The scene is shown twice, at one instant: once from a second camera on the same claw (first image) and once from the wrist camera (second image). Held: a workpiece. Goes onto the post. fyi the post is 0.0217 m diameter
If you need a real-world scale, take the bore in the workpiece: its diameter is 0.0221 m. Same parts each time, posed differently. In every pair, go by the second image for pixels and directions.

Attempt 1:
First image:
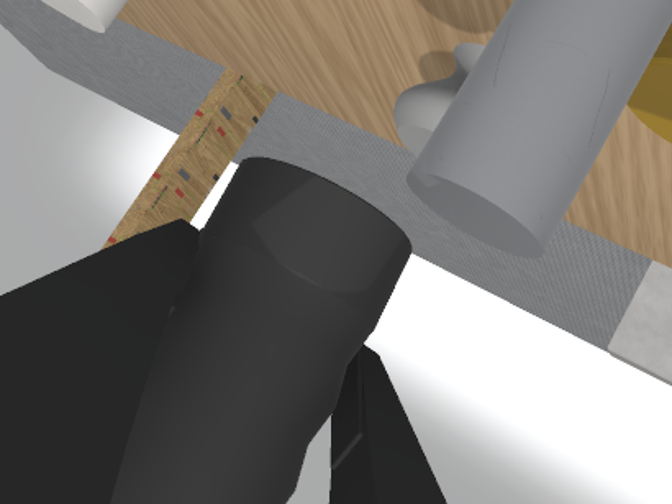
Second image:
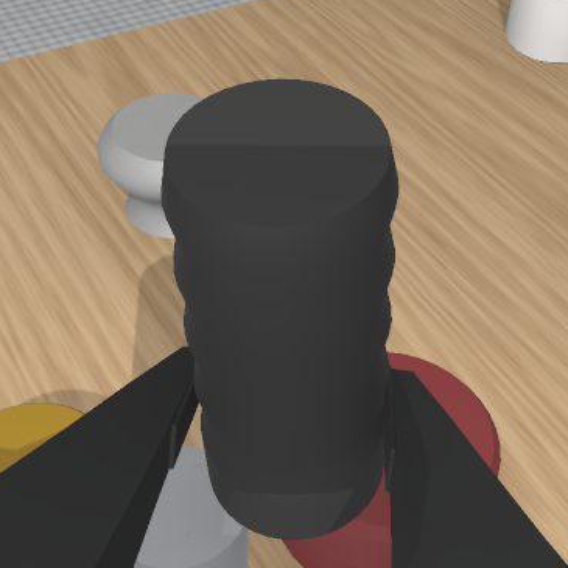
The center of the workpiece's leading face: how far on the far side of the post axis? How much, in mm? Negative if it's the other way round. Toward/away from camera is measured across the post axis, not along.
0.6
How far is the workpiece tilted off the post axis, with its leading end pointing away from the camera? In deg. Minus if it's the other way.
4
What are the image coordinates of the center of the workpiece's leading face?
x=296, y=458
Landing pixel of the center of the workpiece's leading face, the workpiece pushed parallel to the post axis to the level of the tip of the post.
x=294, y=496
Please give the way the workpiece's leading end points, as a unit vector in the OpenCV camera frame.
[-0.02, 0.72, 0.69]

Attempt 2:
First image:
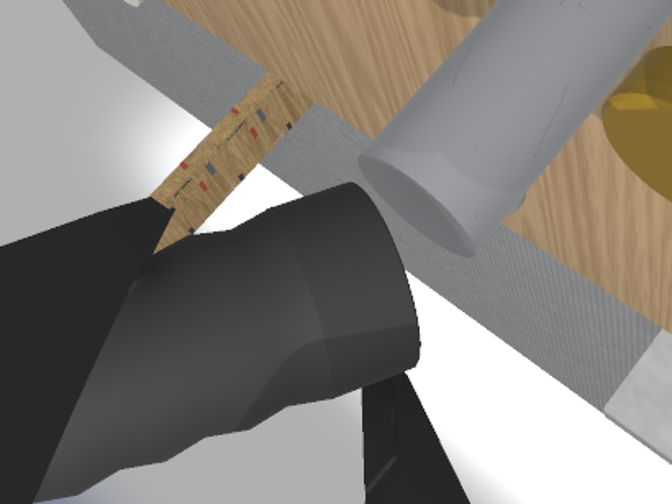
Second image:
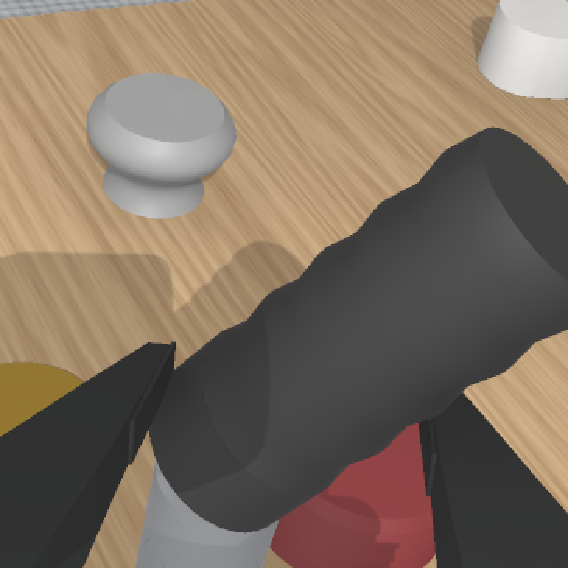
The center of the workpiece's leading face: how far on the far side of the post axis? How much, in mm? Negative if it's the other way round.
-5.0
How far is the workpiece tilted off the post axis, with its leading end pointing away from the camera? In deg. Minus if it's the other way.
-3
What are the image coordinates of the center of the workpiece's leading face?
x=222, y=446
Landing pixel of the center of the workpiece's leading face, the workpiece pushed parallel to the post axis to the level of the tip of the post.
x=211, y=491
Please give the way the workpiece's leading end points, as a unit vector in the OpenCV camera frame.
[-0.69, 0.57, 0.45]

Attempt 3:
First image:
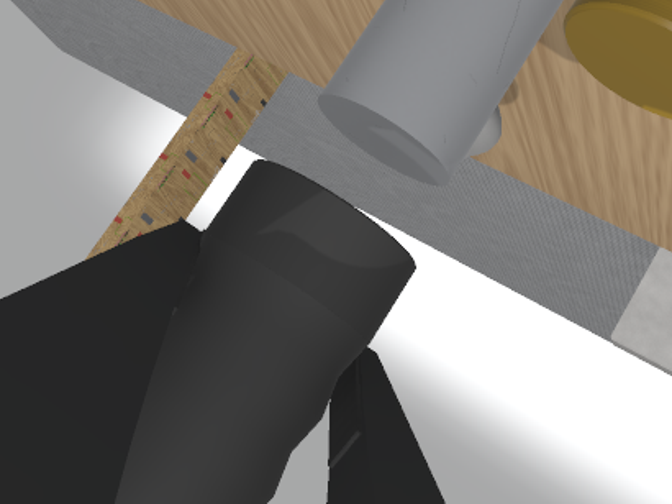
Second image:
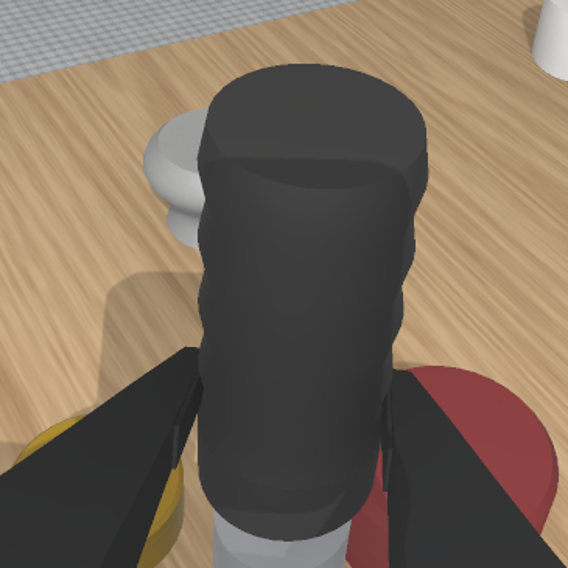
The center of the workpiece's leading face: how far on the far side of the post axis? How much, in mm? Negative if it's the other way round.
0.0
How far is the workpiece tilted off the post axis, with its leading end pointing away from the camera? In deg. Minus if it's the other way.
0
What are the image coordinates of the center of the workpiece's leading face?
x=287, y=463
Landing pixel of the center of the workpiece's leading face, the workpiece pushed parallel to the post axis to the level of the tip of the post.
x=283, y=510
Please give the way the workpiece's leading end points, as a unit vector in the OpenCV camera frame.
[-0.11, 0.77, 0.62]

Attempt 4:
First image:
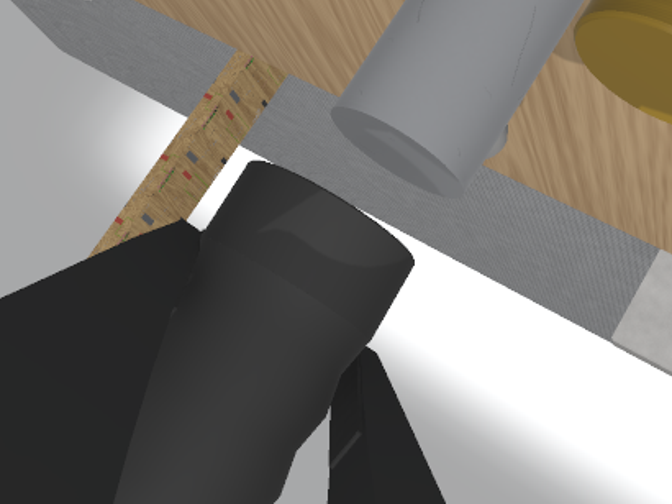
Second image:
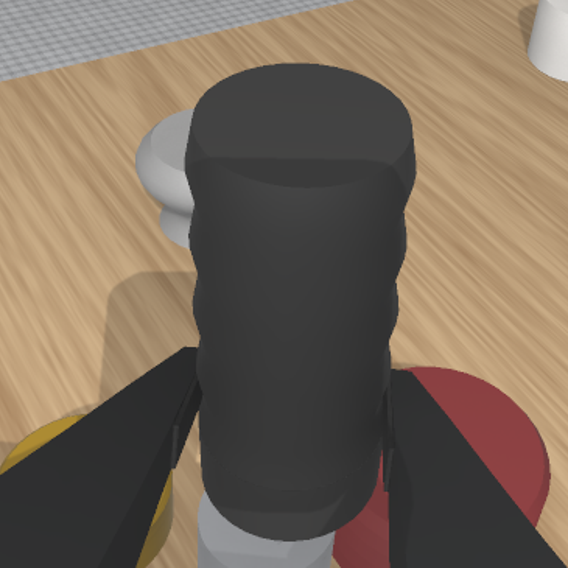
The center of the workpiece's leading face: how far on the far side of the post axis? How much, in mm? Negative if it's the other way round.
1.1
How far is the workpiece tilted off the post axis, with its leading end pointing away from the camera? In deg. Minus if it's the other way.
0
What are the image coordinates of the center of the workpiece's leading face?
x=290, y=463
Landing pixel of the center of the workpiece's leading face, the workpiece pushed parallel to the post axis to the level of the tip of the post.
x=286, y=508
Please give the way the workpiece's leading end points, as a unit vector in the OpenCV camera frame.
[-0.07, 0.78, 0.63]

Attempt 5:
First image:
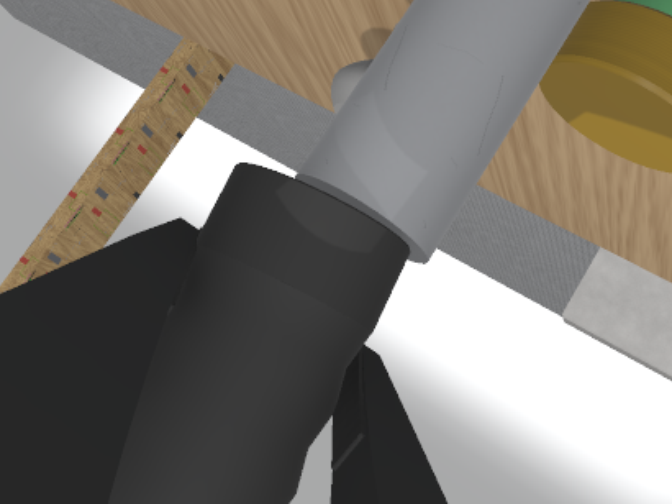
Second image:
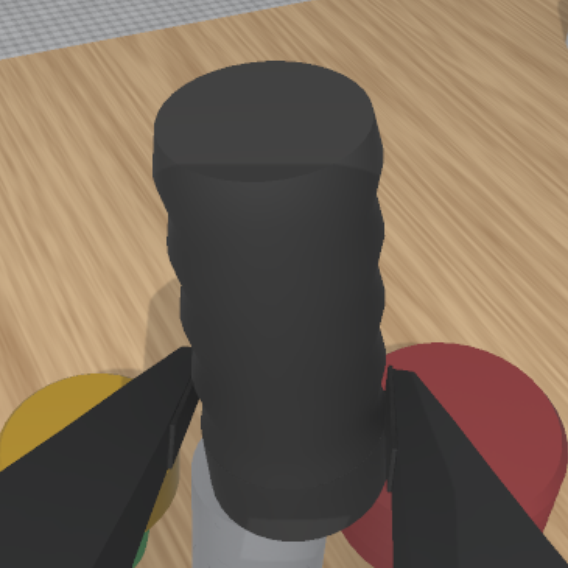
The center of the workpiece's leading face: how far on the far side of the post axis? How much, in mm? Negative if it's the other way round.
-0.7
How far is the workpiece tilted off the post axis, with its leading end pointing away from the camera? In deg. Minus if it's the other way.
-1
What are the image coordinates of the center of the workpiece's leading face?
x=299, y=464
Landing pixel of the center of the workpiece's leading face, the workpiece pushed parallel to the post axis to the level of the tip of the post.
x=299, y=471
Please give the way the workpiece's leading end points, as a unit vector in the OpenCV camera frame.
[0.02, 0.79, 0.62]
